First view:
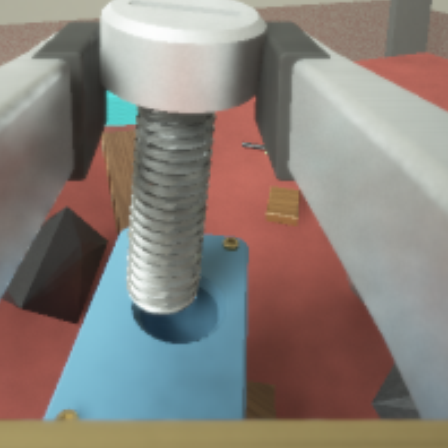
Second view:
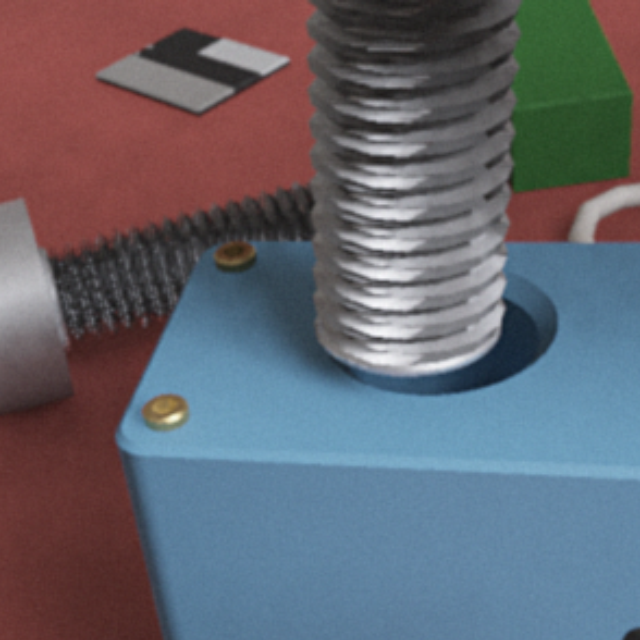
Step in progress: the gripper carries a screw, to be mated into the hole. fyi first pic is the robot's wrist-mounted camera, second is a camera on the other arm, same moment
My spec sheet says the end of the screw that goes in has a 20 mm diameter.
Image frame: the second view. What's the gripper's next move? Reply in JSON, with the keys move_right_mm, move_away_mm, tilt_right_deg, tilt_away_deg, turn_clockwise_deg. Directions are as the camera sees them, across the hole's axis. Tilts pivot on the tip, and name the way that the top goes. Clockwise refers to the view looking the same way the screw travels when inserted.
{"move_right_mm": 3.4, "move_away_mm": 4.4, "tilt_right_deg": -4, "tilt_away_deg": -3, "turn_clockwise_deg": 0}
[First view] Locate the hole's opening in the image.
(179, 304)
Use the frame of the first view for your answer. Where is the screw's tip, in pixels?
(162, 286)
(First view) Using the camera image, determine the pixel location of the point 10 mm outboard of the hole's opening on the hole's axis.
(179, 271)
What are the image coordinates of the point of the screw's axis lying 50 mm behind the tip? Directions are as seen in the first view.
(175, 119)
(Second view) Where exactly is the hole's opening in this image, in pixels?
(439, 326)
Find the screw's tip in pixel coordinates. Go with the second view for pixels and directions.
(408, 330)
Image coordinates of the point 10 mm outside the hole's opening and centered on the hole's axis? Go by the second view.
(435, 246)
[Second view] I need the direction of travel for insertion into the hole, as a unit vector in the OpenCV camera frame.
[0.16, 0.72, 0.67]
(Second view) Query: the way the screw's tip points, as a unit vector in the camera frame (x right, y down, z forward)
[0.08, 0.76, 0.64]
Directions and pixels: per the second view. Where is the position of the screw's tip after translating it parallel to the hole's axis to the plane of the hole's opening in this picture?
(409, 352)
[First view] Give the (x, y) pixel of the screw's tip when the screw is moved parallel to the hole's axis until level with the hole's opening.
(162, 295)
